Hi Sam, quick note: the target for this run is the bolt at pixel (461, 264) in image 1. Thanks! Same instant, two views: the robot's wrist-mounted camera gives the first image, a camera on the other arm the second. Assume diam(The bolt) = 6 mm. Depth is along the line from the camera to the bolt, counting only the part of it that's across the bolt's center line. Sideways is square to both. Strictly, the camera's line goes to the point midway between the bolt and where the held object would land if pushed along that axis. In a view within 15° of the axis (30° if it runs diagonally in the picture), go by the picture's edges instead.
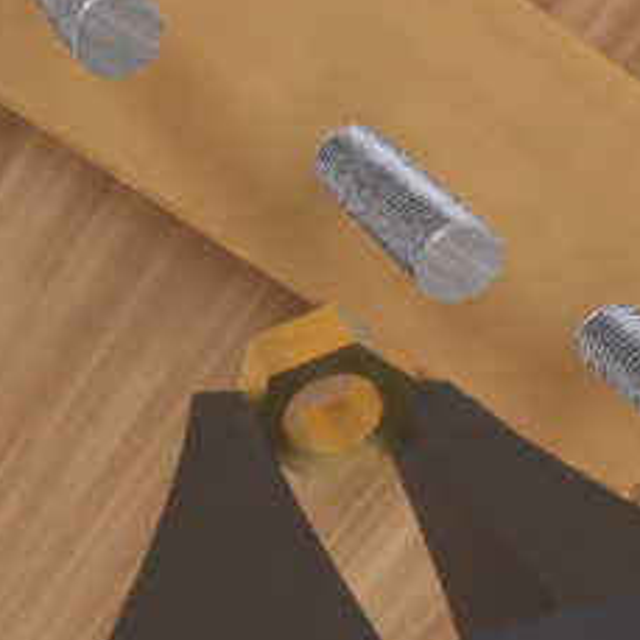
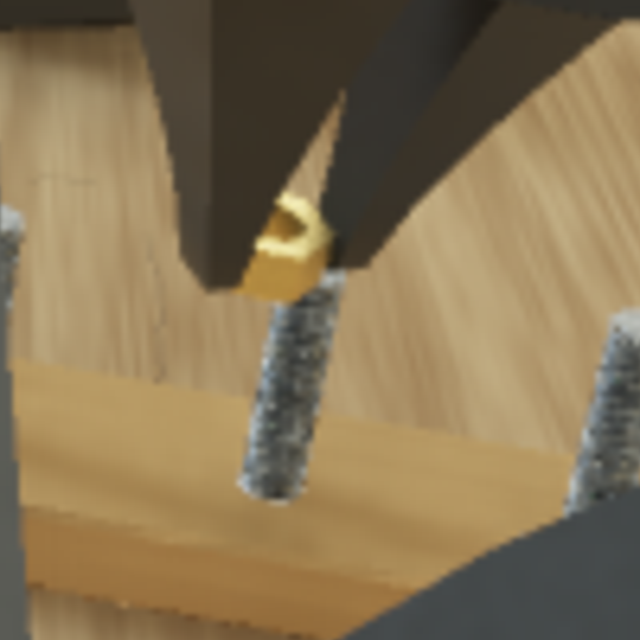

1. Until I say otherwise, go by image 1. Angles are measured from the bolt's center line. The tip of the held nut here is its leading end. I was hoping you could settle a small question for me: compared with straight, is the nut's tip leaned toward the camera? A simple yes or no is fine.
Yes
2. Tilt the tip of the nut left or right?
Left
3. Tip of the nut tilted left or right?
Right
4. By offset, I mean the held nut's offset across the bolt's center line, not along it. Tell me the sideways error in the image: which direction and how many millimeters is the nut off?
Left, 11.7 mm
